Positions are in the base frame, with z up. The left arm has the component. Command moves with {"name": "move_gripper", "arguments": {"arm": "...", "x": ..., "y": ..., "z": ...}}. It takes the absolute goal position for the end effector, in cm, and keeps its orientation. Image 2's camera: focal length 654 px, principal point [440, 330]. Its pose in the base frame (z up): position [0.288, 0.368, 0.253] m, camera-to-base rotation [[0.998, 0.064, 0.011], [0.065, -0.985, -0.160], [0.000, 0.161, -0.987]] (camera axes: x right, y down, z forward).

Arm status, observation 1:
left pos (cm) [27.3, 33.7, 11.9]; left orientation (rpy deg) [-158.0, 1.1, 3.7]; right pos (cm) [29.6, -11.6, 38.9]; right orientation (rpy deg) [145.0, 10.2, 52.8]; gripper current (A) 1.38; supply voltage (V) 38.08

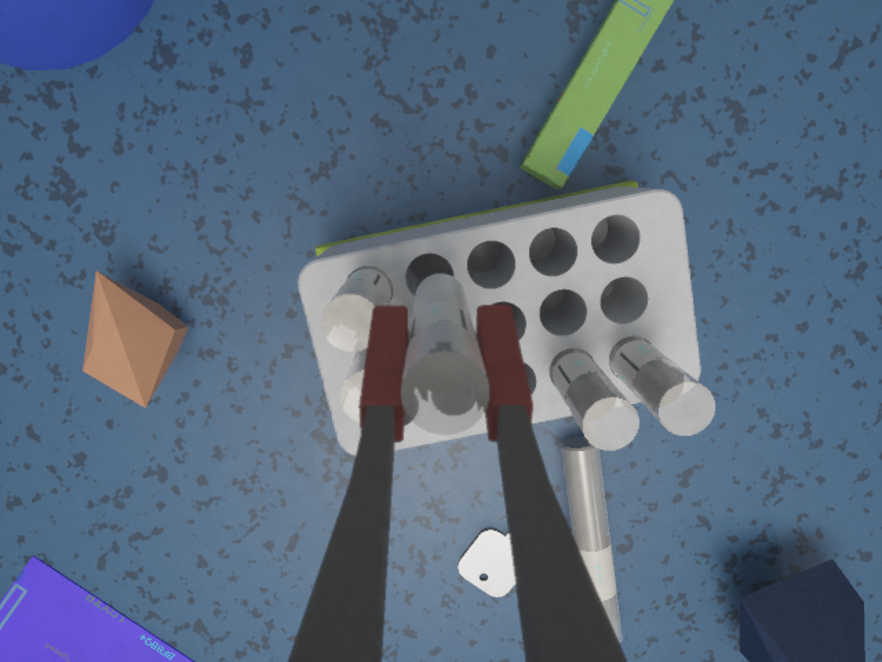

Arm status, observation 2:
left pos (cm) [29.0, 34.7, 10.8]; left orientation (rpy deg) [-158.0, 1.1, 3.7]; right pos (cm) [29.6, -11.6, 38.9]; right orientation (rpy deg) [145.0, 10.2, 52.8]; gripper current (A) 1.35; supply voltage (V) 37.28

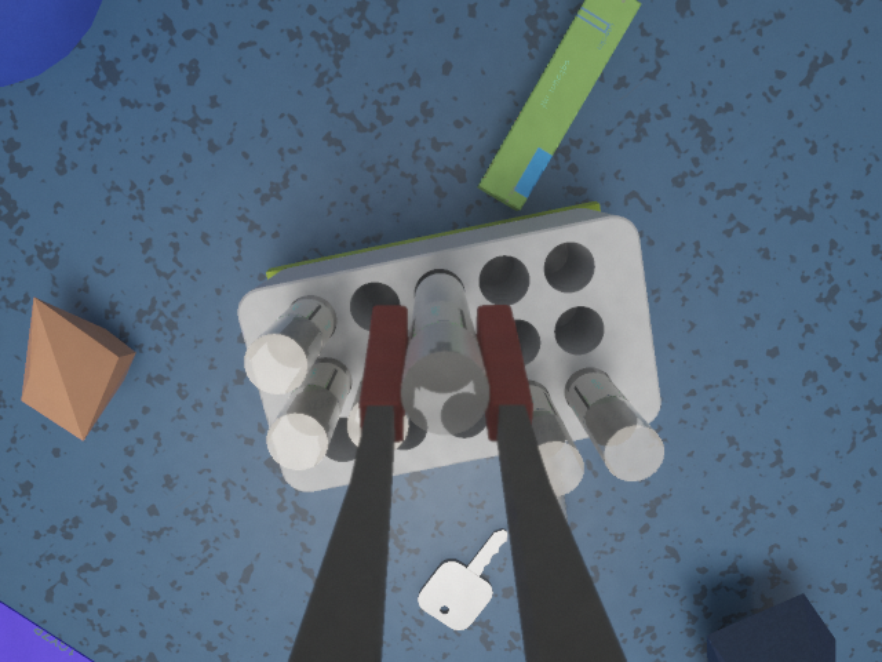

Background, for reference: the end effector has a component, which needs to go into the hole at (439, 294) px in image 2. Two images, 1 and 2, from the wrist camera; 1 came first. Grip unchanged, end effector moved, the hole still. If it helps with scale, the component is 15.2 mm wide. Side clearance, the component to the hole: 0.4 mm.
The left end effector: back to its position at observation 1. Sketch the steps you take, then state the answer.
Now at [29.0, 34.7, 10.8]
Move by [-1.7, -1.0, 1.1]
x: 29.0 - 1.7 = 27.3
y: 34.7 - 1.0 = 33.7
z: 10.8 + 1.1 = 11.9
=> {"name": "move_gripper", "arguments": {"arm": "left", "x": 27.3, "y": 33.7, "z": 11.9}}
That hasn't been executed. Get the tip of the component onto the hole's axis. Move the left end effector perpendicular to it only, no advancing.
{"name": "move_gripper", "arguments": {"arm": "left", "x": 29.0, "y": 34.7, "z": 10.8}}
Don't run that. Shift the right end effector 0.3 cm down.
{"name": "move_gripper", "arguments": {"arm": "right", "x": 29.6, "y": -11.6, "z": 38.6}}
